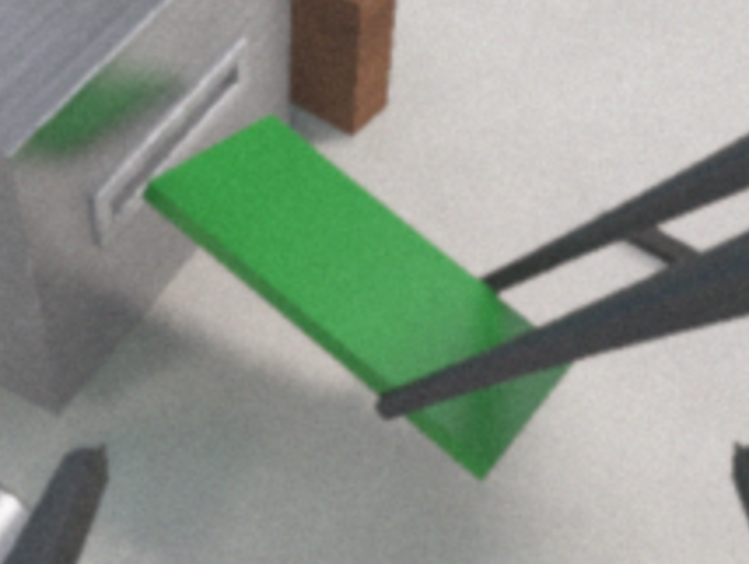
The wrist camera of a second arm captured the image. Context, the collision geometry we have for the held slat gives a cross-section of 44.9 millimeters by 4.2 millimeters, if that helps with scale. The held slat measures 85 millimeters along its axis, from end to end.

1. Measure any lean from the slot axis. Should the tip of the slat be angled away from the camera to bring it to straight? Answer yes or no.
yes
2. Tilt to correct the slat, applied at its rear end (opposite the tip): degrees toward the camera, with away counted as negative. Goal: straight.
5°
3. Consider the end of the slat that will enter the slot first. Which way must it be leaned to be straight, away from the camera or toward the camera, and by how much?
Away from the camera, 5°
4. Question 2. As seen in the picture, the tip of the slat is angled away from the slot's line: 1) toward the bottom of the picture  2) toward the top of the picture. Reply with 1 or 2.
2
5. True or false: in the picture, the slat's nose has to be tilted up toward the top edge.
False
